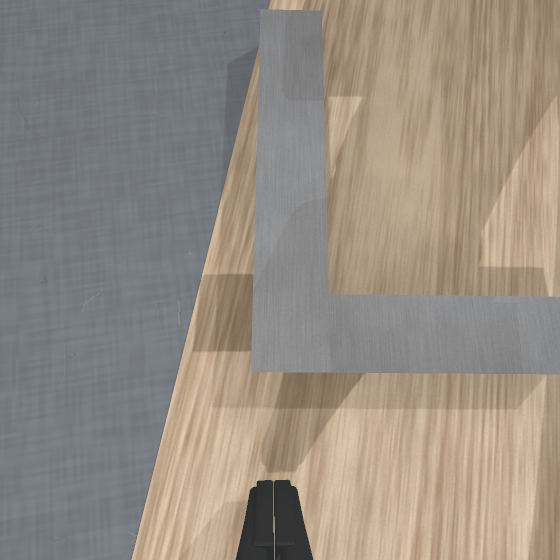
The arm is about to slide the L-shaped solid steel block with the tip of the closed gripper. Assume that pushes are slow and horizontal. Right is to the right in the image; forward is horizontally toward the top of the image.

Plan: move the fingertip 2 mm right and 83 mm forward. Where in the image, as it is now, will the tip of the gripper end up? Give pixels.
(279, 254)

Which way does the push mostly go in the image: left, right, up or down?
up

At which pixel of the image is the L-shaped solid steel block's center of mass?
(341, 231)

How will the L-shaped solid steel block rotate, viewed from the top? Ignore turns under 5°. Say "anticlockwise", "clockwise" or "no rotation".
clockwise

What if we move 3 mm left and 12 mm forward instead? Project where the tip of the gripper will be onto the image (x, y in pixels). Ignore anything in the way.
(266, 453)

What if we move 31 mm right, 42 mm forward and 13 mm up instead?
(370, 361)
